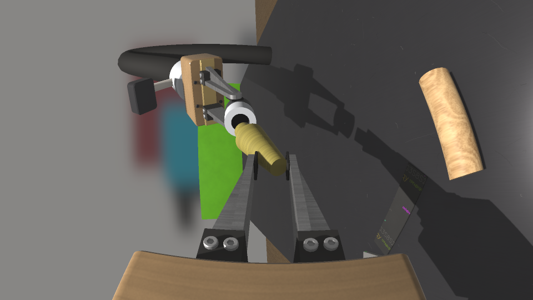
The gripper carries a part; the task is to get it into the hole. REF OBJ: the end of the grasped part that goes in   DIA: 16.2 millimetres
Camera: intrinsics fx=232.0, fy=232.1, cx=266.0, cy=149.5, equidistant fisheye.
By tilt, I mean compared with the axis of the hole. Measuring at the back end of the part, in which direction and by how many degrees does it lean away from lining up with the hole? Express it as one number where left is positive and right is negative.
-17.5°
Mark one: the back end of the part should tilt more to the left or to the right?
left
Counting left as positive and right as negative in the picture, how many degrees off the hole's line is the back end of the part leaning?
-17.5°
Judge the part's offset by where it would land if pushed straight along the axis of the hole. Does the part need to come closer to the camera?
Yes.
